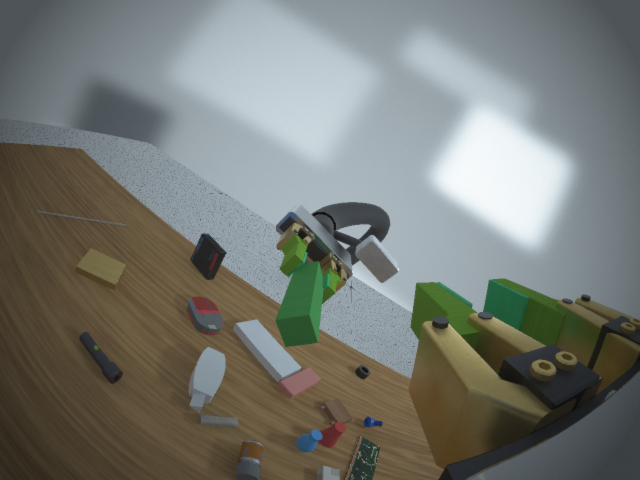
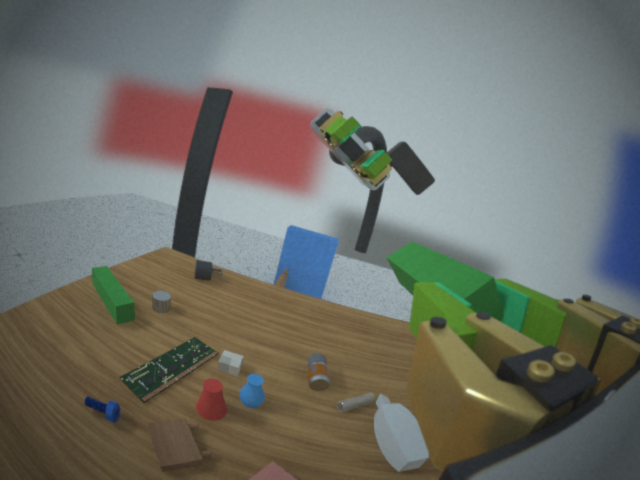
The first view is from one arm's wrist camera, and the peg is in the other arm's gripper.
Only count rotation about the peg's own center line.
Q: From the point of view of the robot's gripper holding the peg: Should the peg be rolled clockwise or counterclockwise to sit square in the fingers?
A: Clockwise
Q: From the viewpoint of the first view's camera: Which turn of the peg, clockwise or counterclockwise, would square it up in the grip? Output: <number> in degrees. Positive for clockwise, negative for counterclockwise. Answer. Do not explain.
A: -31.0
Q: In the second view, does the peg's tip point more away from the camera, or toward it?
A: Away
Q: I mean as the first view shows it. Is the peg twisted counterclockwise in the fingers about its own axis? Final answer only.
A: No
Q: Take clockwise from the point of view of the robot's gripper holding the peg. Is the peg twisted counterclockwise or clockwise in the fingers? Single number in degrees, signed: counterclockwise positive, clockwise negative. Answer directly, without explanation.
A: 31.0
